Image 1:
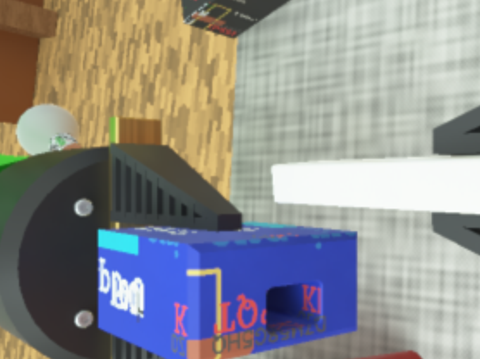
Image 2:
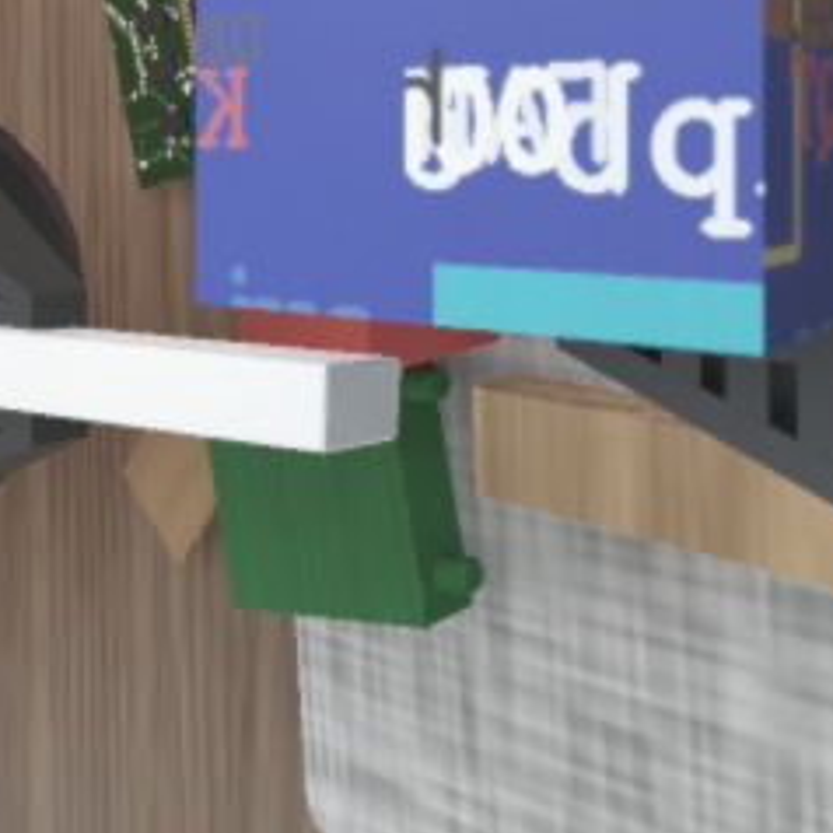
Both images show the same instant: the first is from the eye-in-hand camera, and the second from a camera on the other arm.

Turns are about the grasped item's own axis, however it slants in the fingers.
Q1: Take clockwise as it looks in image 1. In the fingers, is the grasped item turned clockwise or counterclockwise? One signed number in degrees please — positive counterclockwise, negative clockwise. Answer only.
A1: 5.3

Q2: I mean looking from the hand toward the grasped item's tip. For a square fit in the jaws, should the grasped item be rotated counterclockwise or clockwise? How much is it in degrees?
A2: Clockwise, 5.3°

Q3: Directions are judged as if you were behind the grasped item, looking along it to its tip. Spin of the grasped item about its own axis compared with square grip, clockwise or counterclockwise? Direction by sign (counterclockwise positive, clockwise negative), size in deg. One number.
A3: 5.3

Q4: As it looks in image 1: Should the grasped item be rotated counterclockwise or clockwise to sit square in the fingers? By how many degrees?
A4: Clockwise, 5.3°
